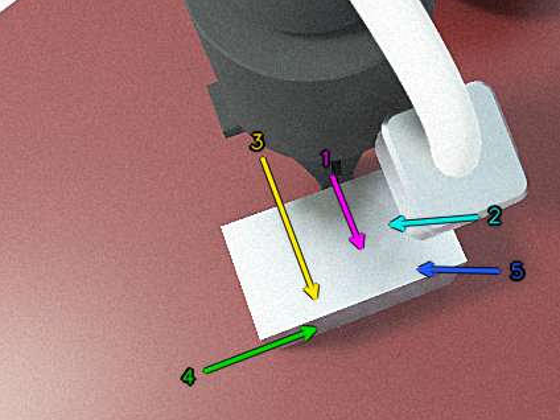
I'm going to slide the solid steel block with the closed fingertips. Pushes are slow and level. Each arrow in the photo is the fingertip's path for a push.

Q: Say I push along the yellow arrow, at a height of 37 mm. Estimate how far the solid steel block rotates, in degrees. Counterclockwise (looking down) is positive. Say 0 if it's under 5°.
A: 41
